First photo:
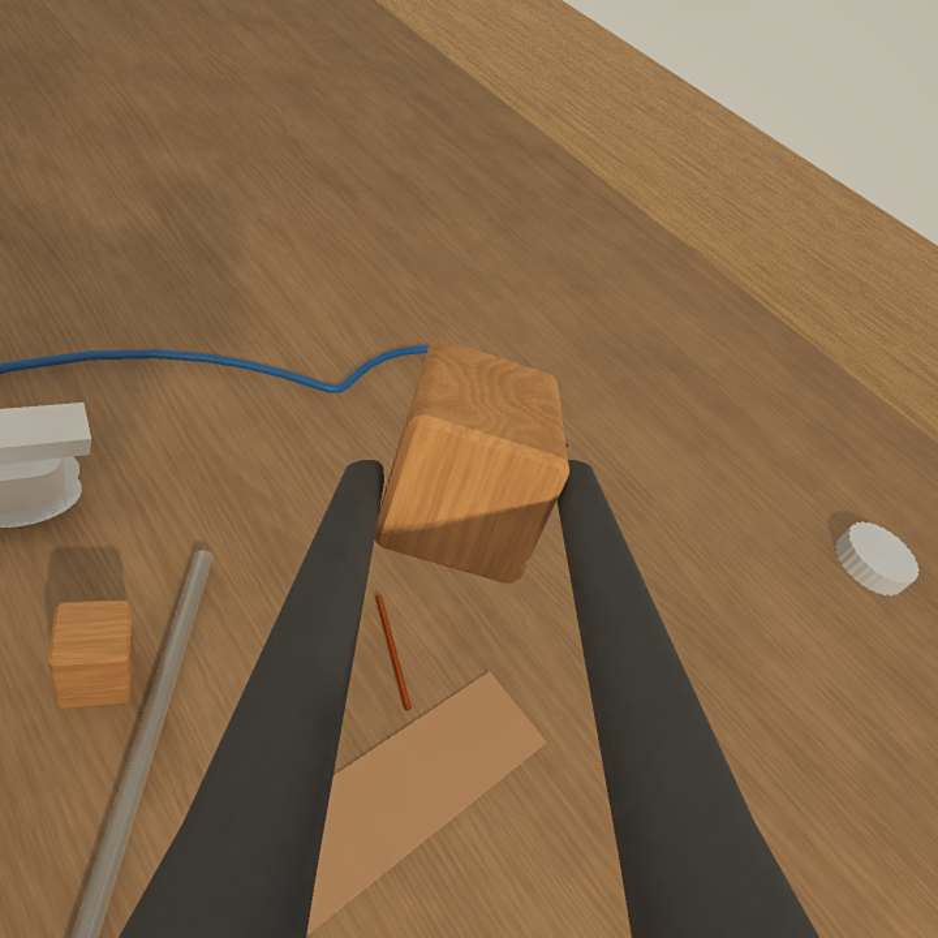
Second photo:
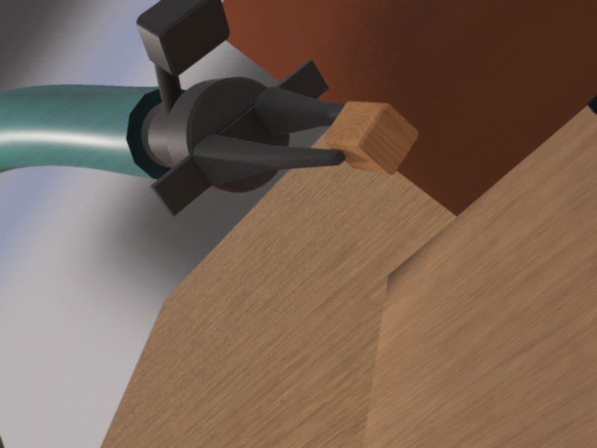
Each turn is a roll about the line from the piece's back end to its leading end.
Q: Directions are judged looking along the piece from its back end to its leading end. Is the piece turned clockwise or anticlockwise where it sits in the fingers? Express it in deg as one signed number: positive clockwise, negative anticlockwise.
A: +18

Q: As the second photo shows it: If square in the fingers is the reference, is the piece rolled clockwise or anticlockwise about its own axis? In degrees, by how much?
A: Anticlockwise, 18 degrees
